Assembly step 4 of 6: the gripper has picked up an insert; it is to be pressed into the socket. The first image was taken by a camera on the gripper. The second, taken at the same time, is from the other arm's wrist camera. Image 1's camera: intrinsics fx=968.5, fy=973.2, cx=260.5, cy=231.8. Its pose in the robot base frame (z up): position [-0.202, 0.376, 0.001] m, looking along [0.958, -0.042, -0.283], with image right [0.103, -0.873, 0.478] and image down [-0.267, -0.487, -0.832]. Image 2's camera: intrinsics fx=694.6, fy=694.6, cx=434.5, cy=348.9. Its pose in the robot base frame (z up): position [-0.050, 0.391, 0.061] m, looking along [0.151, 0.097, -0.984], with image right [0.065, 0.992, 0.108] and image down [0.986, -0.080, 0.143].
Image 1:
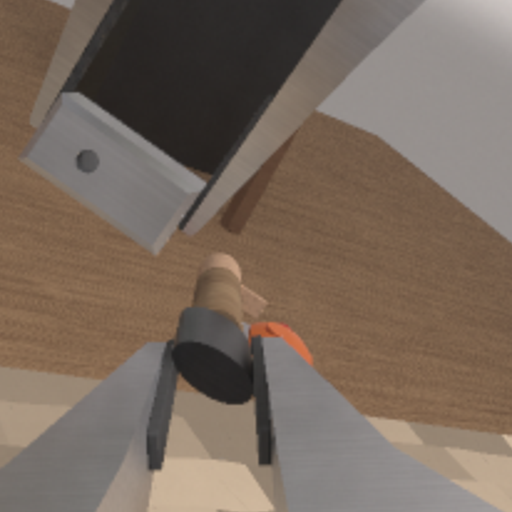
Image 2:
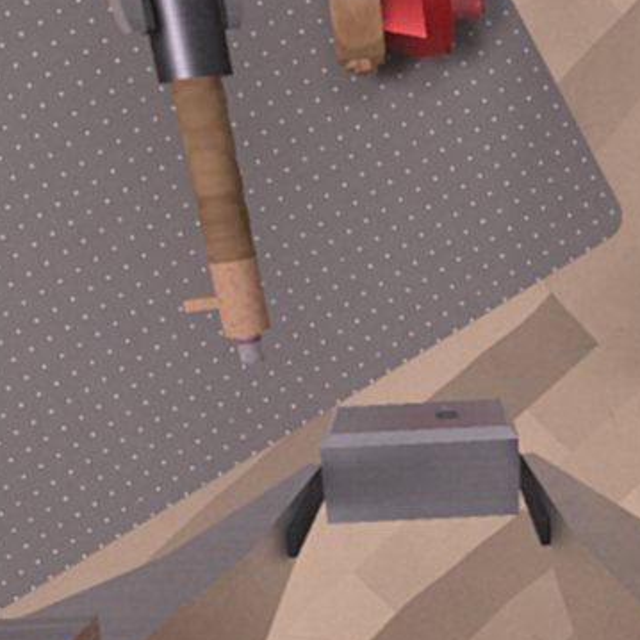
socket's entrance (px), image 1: [86, 161]
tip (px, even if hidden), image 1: [219, 268]
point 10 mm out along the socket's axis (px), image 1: [75, 165]
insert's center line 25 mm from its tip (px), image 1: [217, 300]
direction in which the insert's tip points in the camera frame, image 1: [-0.03, -0.17, 0.99]
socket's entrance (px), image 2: [446, 414]
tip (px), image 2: [253, 359]
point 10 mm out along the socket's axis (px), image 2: [444, 360]
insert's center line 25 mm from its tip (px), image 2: [223, 213]
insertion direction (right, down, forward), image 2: [0.05, 0.96, 0.29]
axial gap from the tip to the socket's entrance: 11.8 mm
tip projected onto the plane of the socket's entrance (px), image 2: [261, 423]
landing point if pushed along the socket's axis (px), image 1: [224, 257]
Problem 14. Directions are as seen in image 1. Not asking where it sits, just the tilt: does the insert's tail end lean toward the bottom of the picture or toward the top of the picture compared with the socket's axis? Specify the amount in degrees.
1° down
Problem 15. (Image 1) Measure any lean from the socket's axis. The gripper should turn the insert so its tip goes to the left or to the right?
So the tip goes to the right.
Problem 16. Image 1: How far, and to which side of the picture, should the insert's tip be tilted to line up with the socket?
4° to the right
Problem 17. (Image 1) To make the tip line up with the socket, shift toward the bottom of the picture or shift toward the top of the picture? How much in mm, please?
18.7 mm up
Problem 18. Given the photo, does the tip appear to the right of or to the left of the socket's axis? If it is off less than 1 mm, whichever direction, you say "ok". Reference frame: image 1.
right
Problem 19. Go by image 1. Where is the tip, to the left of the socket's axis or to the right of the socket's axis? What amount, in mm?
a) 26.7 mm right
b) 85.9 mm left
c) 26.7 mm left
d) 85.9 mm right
a
